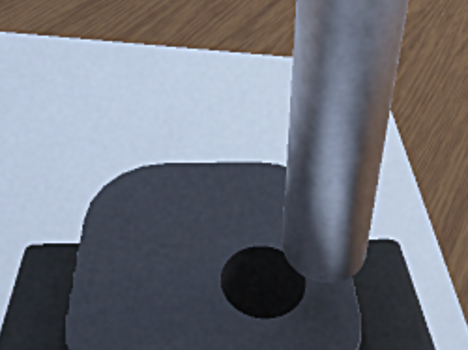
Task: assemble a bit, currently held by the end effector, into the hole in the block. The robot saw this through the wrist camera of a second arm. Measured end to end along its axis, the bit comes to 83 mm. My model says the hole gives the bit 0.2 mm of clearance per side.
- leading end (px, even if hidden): (323, 249)
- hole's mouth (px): (262, 280)
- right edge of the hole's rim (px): (305, 285)
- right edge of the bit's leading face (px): (356, 253)
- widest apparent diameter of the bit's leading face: 68 px
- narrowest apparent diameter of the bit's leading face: 57 px
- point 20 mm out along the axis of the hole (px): (267, 122)
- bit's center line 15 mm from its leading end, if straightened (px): (333, 129)
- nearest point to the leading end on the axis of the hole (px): (263, 253)
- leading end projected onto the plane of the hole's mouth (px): (320, 276)
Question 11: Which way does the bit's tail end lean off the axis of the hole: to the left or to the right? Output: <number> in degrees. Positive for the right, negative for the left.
1
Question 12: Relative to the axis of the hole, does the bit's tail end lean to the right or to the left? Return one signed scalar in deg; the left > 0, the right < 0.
-1
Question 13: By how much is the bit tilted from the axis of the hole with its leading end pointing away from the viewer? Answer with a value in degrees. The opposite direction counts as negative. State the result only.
6
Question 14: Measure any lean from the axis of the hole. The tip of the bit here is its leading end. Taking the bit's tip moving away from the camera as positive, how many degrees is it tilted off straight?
6°
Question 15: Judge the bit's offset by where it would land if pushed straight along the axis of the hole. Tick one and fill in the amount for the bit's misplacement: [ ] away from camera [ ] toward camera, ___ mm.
Away from camera, 1.2 mm
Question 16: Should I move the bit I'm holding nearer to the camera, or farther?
I should move it nearer.
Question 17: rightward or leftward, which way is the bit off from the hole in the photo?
rightward
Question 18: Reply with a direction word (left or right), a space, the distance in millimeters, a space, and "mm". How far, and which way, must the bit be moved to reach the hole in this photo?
left 5.6 mm
